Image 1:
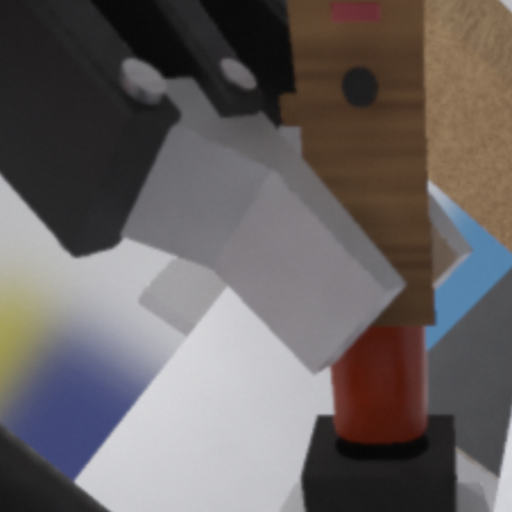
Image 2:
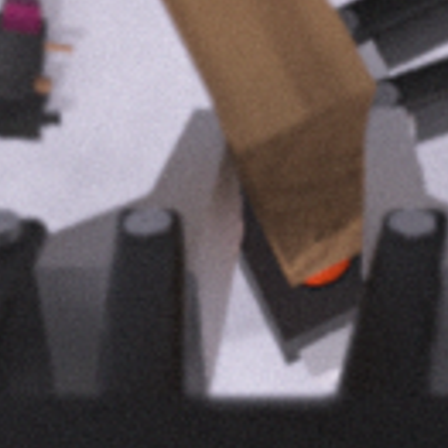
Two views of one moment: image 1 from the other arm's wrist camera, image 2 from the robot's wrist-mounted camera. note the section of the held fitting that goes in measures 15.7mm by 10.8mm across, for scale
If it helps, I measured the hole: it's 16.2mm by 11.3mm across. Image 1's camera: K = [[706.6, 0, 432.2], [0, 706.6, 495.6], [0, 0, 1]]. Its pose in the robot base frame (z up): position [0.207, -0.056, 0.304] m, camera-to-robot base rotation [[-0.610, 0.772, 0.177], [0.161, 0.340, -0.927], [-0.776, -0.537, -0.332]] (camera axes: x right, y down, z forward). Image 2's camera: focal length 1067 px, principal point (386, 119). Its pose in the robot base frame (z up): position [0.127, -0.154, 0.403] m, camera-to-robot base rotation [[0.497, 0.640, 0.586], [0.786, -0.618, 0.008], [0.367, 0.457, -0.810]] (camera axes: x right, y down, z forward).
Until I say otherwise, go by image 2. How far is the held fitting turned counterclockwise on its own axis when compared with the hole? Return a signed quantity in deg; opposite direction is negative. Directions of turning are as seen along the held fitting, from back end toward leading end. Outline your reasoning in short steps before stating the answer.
Across its leading end, its midline runs from (277, 249) to (339, 218)
Matched to the hole, that would run from (277, 249) to (339, 218)
So it's rolled about 0°
Answer: 0

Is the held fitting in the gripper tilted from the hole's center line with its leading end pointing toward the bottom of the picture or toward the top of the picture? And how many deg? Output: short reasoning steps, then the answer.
Leading end at (308, 233)
50 mm back along its center line: (283, 135)
If it were straight, that would be at (312, 117)
The difference has a component of 18.2 px toward the bottom of the picture
At about 8.98 px/mm, that's 18.2 / 8.98 = 2.0 mm
Its back end leans asin(2.0 / 50) = 2° that way, so its leading end points toward the top of the picture
Answer: 2° up

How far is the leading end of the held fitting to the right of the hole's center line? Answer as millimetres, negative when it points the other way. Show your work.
Leading end at (308, 233), hole at (309, 237)
Gap along the axis ≈ 2.8 mm
Pushed straight in, it lands at (308, 238)
Its miss has a component of 1.4 px left
Scale that way ≈ 6.61 px/mm
Offset = 1.4 / 6.61 = 0.2 mm
Answer: -0.2

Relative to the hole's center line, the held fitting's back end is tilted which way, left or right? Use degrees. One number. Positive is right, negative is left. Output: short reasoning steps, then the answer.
Leading end at (308, 233)
50 mm back along its center line: (283, 135)
If it were straight, that would be at (312, 117)
The difference has a component of 28.3 px left
At about 9.57 px/mm, that's 28.3 / 9.57 = 3.0 mm
Its back end leans asin(3.0 / 50) = 3° that way, so its leading end points right
Answer: -3

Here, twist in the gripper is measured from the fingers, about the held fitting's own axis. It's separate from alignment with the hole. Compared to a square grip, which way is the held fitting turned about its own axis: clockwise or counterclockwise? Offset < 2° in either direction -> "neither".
Counterclockwise
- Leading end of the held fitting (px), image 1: (381, 428)
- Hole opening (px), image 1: (382, 443)
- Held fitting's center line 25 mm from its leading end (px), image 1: (373, 279)
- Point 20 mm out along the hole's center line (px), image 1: (376, 333)
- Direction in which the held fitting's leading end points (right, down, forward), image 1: [0.01, 0.85, 0.53]
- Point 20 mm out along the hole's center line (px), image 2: (311, 201)
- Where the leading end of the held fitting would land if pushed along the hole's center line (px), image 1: (382, 442)

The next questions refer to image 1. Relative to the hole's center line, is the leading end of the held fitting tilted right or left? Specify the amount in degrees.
0°
